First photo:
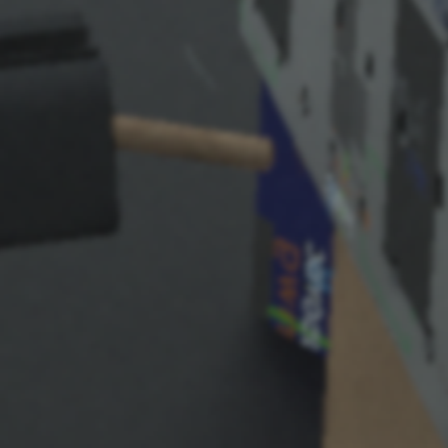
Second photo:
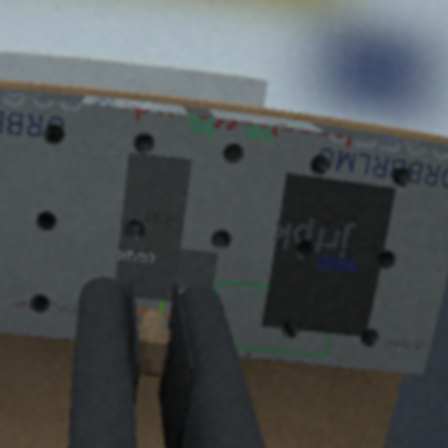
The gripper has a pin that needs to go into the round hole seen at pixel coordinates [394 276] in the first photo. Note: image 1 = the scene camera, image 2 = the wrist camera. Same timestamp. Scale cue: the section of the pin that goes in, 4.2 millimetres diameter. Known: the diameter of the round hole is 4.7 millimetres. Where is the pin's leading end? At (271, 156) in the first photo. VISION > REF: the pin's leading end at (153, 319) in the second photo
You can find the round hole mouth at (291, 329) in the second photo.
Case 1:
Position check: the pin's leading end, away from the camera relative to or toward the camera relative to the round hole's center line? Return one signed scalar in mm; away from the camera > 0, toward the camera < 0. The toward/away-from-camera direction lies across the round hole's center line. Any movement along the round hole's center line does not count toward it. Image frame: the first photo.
29.4
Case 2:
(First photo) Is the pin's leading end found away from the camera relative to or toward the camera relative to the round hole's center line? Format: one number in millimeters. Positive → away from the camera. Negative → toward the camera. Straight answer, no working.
29.4
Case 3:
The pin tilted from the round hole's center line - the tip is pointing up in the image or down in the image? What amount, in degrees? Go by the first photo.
Down, 10°
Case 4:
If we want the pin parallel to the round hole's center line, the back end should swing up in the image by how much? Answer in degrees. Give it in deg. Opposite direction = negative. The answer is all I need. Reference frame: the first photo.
-10
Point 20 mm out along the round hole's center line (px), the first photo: (233, 281)
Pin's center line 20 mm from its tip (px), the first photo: (122, 133)
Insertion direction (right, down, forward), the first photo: [0.99, -0.02, 0.16]
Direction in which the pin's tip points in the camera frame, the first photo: [0.98, 0.16, 0.14]
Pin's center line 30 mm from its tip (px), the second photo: (148, 350)
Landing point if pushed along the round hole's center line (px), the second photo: (152, 304)
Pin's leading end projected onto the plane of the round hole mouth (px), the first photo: (342, 154)
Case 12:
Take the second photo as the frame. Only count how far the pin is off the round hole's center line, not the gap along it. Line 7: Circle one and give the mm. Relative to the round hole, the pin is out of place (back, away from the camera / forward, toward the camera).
Forward, toward the camera, 15.8 mm
